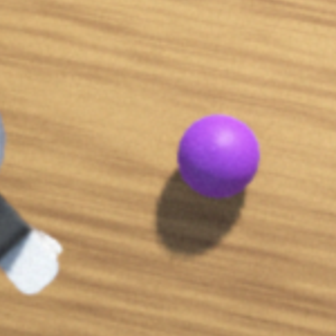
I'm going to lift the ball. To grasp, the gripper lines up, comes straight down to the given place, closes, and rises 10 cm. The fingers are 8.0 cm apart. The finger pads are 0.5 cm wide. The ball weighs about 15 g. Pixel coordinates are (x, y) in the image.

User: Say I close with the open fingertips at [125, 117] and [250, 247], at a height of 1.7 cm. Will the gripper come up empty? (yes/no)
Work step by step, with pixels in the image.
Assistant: Way in: clear.
The fingers overlap it by 1.0 cm from their tips.
They only catch its edge, so the first finger pushes it aside.
Answer: yes
